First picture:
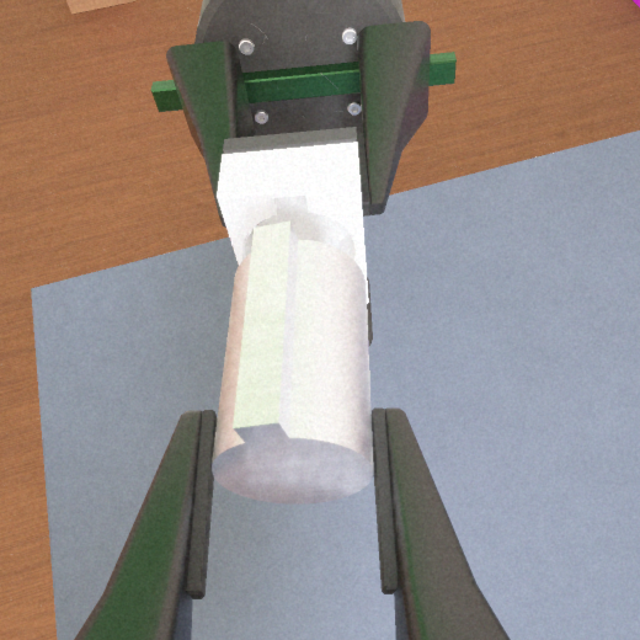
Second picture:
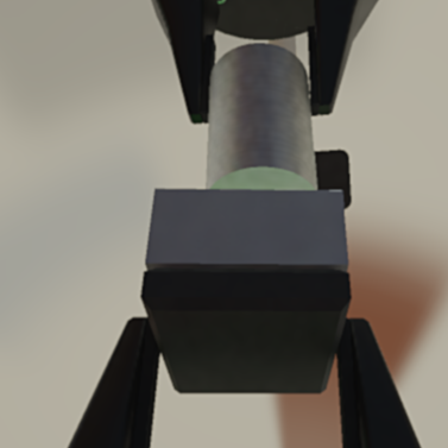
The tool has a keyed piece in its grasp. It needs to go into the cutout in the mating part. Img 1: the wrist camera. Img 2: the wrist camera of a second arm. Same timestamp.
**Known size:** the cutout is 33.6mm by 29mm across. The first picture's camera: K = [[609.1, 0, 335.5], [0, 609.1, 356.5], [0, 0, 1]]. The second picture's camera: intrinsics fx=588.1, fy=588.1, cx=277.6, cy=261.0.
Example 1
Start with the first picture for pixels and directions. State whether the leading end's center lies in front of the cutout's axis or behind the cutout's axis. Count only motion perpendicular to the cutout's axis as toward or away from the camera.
in front

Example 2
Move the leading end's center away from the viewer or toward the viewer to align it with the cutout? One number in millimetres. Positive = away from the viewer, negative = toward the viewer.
15

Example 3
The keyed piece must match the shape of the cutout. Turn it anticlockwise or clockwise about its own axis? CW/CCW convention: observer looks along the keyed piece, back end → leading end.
clockwise

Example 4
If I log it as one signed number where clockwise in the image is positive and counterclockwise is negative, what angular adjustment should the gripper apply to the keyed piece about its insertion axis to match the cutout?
9°

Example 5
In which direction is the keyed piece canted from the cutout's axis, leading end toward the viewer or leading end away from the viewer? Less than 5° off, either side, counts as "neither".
neither

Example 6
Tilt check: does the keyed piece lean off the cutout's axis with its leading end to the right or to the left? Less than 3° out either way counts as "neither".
neither
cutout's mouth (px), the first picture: (300, 256)
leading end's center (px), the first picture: (300, 287)
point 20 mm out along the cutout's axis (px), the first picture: (299, 315)
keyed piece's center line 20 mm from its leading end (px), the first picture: (297, 362)
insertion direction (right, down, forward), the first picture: [-0.03, -0.82, 0.57]
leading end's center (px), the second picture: (261, 204)
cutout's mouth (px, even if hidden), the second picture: (250, 252)
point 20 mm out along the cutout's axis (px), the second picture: (252, 178)
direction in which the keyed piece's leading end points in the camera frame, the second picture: [0.03, 0.85, -0.52]
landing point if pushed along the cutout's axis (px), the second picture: (261, 286)
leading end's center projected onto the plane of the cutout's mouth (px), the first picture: (301, 212)
